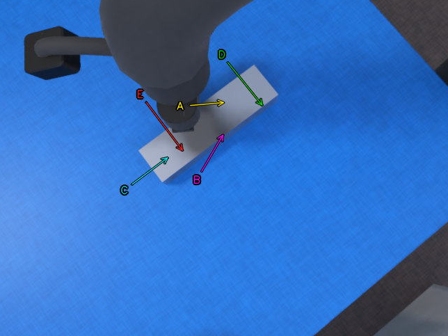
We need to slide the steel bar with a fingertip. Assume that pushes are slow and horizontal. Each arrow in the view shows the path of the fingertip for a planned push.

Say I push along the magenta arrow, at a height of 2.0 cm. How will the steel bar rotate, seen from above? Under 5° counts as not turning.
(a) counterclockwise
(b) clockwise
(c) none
c
